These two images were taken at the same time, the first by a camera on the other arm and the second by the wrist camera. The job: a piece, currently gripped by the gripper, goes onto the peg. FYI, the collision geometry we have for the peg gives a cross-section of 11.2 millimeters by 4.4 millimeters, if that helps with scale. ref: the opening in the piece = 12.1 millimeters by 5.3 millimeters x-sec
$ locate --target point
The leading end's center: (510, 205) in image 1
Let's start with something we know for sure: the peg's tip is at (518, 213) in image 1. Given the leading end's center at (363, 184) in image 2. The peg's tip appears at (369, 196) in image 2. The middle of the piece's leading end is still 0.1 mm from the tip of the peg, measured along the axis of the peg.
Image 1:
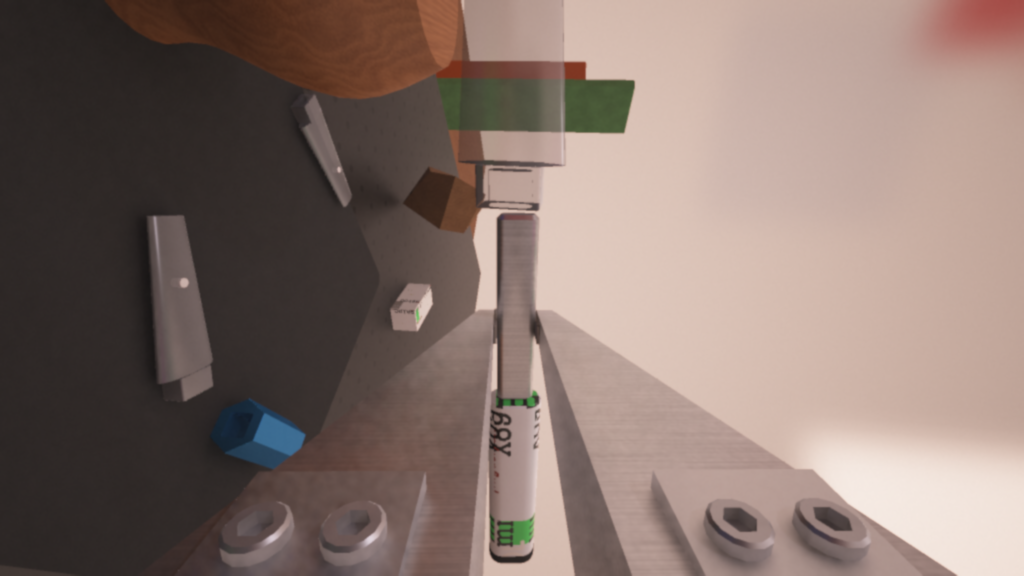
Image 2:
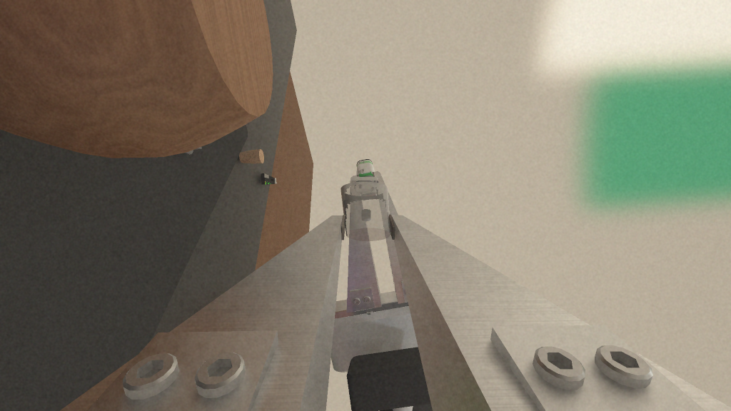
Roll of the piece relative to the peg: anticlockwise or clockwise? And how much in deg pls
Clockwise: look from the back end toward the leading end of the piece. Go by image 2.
11 degrees clockwise
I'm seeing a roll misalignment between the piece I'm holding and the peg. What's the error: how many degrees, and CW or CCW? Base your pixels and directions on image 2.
11° CW
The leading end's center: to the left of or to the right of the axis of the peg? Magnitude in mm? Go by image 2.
3.5 mm left
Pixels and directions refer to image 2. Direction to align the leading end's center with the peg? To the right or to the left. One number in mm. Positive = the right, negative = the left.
3.5
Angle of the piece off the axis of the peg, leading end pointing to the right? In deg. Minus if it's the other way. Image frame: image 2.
0
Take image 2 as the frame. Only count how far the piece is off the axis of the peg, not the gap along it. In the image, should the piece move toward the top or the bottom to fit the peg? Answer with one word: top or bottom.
bottom
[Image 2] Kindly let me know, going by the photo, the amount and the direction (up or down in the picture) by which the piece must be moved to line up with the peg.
Down, 8.1 mm
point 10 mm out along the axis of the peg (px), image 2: (369, 200)
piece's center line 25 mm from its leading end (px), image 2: (364, 194)
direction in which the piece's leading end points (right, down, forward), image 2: [-0.03, -0.29, 0.96]
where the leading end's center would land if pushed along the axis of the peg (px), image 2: (363, 184)
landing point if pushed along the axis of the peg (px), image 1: (510, 205)
